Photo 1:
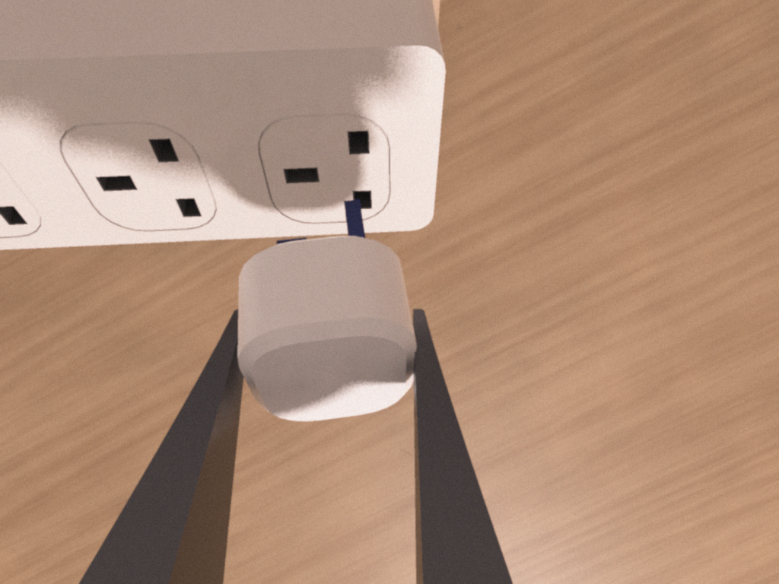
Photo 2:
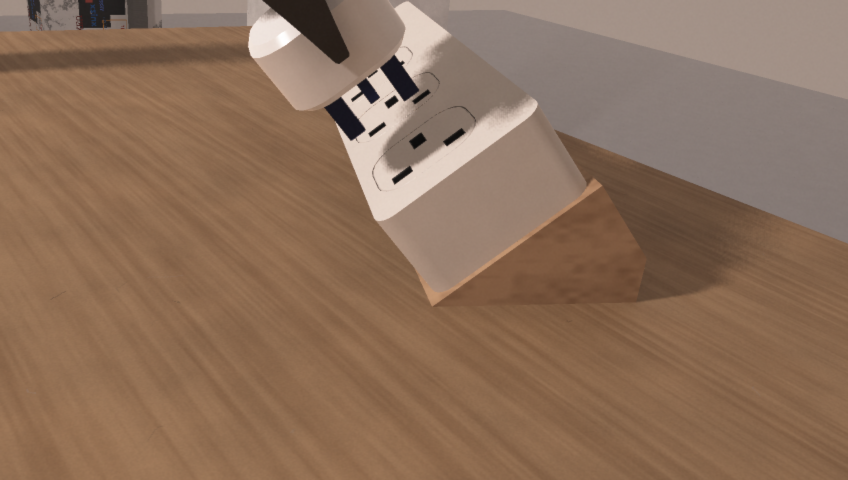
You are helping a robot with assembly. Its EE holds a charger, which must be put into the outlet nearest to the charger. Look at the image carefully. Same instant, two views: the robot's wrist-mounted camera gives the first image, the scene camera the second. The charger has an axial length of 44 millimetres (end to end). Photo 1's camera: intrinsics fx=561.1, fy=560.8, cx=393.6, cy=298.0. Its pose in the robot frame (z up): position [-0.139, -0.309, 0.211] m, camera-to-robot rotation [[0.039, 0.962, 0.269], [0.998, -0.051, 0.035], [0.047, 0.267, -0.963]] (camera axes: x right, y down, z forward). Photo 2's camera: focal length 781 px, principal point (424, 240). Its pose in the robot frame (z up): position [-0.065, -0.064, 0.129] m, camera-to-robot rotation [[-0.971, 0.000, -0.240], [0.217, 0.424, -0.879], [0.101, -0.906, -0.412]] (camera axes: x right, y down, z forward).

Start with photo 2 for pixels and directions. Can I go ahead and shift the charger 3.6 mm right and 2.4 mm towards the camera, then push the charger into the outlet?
Not yet. Swing the charger's rear end 4.7° away from the camera, pivoting on its tip. Then make that move, and slide it straight in.
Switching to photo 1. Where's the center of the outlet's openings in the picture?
(327, 174)
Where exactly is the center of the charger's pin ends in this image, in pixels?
(320, 239)
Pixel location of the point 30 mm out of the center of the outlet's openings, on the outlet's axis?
(327, 255)
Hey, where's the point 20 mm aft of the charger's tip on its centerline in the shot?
(325, 299)
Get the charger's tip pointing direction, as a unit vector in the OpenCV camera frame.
[-0.14, -0.82, 0.56]
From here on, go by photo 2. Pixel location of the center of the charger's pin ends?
(378, 105)
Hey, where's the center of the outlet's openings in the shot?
(422, 147)
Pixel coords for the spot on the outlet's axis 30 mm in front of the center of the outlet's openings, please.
(373, 80)
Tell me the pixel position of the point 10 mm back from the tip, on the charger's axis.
(361, 82)
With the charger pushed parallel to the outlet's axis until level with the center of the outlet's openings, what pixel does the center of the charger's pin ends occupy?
(412, 151)
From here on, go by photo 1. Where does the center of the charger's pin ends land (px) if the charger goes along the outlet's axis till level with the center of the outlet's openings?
(321, 184)
